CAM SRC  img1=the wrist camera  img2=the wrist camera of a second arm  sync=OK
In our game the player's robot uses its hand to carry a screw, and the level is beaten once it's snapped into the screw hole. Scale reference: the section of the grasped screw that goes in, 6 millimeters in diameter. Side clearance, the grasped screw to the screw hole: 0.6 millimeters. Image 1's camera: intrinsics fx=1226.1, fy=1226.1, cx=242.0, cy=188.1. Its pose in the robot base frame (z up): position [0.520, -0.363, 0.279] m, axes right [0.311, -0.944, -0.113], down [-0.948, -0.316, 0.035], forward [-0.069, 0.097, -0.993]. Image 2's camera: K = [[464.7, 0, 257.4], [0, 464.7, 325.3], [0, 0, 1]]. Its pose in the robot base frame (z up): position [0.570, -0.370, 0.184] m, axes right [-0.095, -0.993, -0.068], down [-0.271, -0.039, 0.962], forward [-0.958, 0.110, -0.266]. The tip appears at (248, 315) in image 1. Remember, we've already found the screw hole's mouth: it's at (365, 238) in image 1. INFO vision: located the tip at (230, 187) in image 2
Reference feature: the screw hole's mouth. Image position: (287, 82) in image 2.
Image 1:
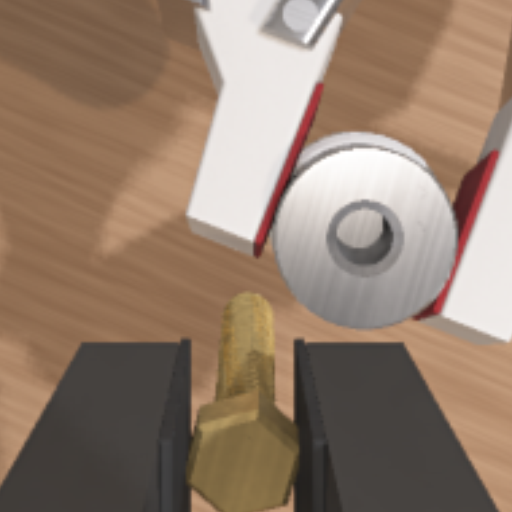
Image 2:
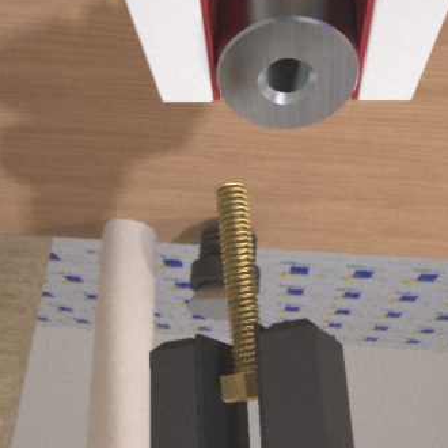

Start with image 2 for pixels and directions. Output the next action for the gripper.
Swing the screw's back end 6.6° left and 9.1° toward the camera, pivoting on its tip. Move the screw 9 mm right and 13 mm toward the camera. Then push it straight in.
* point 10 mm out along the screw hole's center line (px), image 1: (368, 246)
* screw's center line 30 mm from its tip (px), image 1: (244, 426)
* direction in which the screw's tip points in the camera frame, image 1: [0.02, -0.24, 0.97]
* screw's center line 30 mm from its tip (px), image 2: (247, 351)
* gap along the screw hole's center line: 11 mm
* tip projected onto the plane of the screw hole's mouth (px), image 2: (232, 135)
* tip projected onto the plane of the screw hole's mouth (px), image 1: (253, 301)
